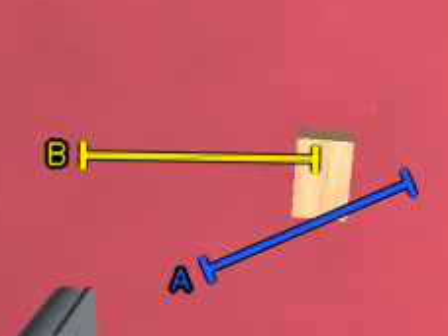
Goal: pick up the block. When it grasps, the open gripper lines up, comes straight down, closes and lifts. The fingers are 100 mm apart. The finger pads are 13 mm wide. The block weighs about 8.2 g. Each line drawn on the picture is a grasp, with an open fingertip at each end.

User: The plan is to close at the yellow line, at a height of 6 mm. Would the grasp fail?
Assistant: Yes
